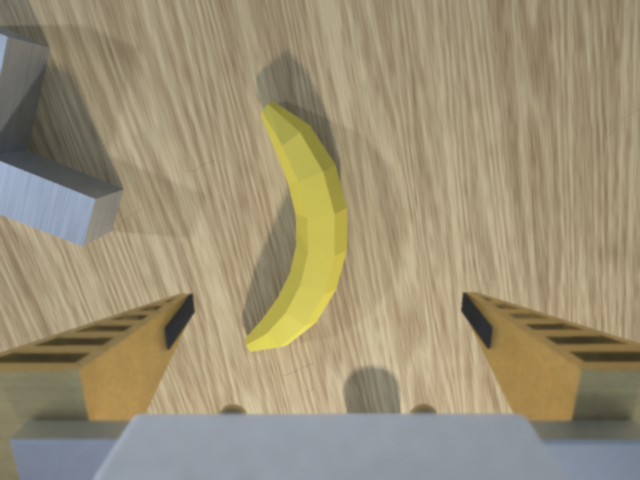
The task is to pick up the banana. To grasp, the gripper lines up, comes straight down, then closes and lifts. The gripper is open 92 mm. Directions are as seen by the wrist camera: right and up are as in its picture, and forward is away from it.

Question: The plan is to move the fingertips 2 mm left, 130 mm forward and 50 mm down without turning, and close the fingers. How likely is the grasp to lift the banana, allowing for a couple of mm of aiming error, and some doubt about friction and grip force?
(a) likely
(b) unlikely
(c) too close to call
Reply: b

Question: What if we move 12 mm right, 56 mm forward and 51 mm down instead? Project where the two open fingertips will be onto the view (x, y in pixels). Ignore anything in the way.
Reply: (253, 390) and (445, 390)

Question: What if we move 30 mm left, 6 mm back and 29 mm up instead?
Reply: (97, 218) and (375, 216)

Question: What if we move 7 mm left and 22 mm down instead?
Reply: (173, 367) and (441, 367)

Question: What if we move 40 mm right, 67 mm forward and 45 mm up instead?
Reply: (313, 194) and (495, 192)

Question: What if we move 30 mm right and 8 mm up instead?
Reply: (280, 278) and (548, 277)

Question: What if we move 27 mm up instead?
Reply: (194, 225) and (461, 223)

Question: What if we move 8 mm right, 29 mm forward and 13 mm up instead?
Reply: (233, 261) and (456, 260)

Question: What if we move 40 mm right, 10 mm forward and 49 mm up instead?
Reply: (309, 165) and (561, 163)
